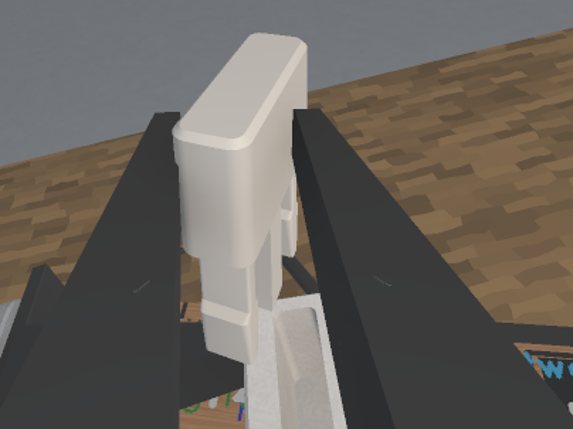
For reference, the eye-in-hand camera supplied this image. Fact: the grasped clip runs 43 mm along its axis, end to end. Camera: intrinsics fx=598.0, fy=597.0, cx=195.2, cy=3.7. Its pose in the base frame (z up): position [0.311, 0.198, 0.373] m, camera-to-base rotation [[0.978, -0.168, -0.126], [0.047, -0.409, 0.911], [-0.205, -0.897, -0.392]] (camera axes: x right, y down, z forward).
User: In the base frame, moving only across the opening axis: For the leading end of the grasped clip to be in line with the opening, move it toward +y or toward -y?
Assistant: -y

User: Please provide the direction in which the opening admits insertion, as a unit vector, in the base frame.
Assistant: [0.07, 0.00, -1.00]

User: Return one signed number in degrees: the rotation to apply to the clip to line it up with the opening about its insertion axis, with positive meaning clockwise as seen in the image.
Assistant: -21

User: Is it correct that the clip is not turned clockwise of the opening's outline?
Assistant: No

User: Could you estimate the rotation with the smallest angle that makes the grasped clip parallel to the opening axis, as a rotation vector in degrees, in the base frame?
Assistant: [2, -12, 0]

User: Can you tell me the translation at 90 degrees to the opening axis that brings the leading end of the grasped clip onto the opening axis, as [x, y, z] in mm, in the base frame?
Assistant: [3.6, -2.1, 0.2]

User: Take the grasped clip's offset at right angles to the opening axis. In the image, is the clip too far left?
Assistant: Yes

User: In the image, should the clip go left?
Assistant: No

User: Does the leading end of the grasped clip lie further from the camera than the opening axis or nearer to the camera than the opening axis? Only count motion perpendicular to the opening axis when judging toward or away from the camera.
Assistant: further

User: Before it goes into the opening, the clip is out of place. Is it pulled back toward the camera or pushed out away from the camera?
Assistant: Pushed out

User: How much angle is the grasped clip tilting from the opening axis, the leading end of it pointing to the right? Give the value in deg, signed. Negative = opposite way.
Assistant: -12

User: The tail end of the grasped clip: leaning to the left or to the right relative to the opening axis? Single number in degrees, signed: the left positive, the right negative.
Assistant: -12

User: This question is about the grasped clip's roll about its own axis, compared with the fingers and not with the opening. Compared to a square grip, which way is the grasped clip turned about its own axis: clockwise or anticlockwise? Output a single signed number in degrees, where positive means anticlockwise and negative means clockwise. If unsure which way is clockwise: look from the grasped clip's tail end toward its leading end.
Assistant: -24
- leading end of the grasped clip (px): [255, 293]
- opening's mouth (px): [301, 380]
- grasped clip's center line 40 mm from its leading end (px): [248, 95]
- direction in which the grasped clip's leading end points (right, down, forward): [0.06, 0.93, 0.37]
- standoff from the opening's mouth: 21 mm
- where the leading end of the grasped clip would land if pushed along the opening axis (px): [281, 372]
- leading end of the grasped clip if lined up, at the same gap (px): [276, 300]
